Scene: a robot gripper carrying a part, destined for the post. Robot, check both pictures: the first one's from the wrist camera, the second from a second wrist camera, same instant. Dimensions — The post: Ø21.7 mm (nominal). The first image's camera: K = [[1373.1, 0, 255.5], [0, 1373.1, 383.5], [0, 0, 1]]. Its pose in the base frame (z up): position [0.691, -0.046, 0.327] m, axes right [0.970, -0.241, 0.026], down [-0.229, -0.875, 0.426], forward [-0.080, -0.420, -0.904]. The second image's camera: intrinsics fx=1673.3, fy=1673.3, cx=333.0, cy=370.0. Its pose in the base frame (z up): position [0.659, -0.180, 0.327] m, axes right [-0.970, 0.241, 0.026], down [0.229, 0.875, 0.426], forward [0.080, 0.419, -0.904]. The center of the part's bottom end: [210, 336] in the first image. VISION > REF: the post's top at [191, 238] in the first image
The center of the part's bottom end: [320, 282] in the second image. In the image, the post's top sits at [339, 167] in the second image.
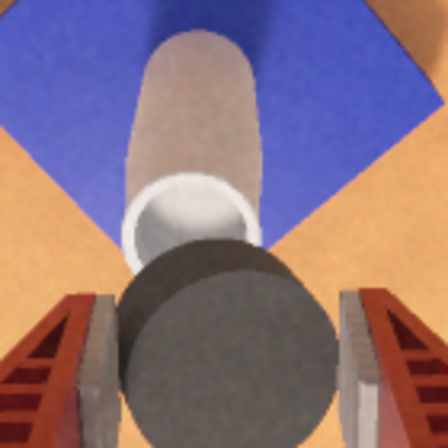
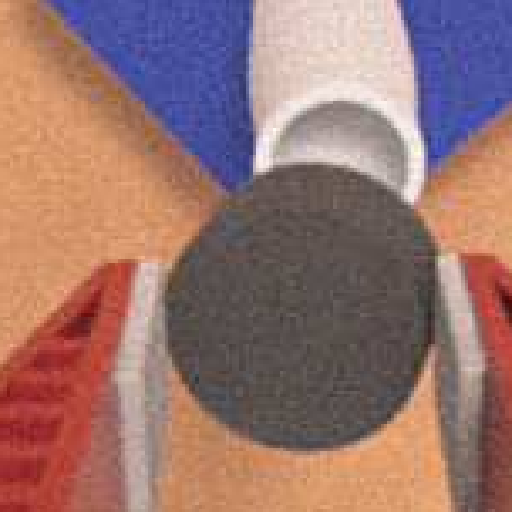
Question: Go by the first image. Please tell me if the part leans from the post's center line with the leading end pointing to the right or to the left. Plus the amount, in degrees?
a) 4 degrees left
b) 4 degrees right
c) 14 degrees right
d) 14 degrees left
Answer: d
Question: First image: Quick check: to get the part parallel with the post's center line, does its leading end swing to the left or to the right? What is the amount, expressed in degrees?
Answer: Right, 14 degrees
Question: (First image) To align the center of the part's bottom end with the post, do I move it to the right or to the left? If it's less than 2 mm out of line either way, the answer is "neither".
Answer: Left
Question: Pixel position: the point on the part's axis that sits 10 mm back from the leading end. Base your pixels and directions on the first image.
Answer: [229, 366]
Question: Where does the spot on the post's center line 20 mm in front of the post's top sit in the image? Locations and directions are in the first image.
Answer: [188, 285]
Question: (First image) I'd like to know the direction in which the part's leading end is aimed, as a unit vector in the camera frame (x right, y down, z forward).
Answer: [-0.27, -0.40, 0.88]
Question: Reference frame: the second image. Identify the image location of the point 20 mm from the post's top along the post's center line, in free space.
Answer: [345, 222]
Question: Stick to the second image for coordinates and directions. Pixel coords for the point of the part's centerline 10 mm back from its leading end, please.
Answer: [298, 320]
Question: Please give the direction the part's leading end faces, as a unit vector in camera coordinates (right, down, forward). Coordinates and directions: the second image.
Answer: [0.21, -0.43, 0.88]
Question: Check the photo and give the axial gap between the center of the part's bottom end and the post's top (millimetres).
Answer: 38.5 mm
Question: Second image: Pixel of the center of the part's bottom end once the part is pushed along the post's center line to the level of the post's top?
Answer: [314, 167]
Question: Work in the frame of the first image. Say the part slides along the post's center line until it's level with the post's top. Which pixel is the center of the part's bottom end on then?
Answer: [211, 238]
